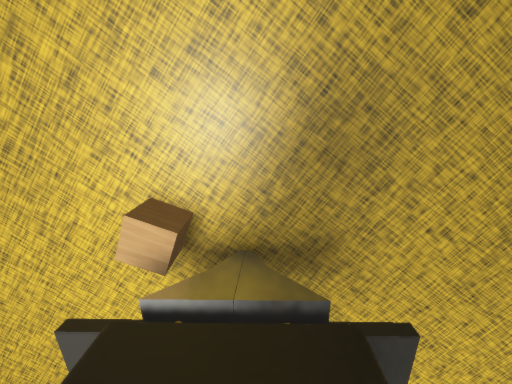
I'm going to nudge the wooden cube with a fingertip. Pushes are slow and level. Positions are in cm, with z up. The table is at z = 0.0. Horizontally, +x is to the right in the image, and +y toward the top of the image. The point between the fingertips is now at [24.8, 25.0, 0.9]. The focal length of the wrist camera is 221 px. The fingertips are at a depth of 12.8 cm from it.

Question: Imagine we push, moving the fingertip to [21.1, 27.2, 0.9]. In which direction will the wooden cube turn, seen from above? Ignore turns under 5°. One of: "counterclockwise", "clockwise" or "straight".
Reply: counterclockwise

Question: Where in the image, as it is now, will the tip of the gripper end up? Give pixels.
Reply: [177, 223]

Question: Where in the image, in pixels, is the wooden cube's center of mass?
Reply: [157, 234]

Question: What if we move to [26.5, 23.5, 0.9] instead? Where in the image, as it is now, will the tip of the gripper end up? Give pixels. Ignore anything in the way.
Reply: [274, 281]

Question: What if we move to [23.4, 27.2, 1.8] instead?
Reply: [215, 231]
